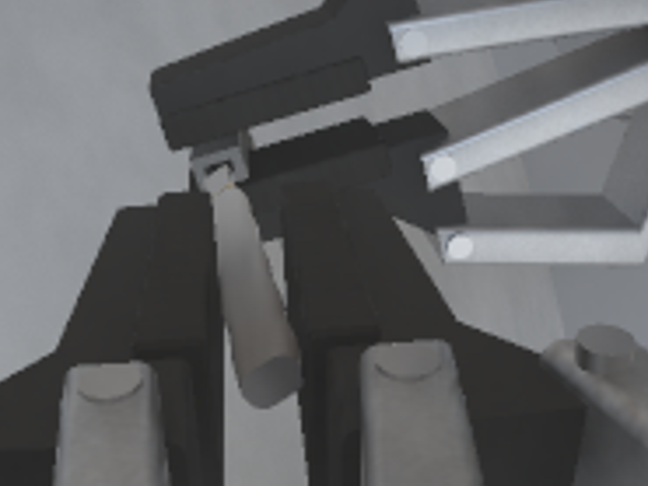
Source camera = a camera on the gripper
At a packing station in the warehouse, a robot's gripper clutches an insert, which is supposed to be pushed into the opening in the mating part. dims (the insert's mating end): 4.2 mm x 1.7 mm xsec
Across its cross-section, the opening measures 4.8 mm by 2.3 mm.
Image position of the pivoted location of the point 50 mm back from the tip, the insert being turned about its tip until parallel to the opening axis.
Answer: (216, 339)
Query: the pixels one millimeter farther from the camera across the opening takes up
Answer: 5.8
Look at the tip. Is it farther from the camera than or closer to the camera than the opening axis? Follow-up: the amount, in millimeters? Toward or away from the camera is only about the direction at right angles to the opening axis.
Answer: Closer, 1 mm
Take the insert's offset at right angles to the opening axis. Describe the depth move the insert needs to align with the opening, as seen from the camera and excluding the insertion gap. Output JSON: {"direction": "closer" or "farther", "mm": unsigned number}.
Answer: {"direction": "farther", "mm": 1}
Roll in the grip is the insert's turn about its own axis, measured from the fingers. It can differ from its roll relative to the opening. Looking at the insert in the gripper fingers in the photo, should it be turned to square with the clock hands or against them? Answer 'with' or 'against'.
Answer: with
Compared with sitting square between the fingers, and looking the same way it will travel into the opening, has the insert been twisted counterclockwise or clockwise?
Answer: counterclockwise
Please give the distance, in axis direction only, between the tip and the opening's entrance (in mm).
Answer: 7 mm
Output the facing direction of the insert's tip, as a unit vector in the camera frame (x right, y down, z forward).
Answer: [-0.03, -0.40, 0.92]
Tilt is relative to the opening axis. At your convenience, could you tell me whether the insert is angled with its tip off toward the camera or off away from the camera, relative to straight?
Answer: Away
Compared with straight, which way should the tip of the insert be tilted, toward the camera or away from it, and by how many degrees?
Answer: Toward the camera, 2°
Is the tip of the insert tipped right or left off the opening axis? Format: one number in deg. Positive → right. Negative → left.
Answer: -5
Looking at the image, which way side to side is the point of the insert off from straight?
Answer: Left
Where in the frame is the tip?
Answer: (217, 176)
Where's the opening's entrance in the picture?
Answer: (219, 169)
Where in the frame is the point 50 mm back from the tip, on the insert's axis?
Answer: (257, 323)
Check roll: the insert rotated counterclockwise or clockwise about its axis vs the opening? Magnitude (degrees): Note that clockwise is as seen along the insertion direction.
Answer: Unclear from this view: somewhere between 11° clockwise and 23° counterclockwise. I'd look again from closer, or from another side.
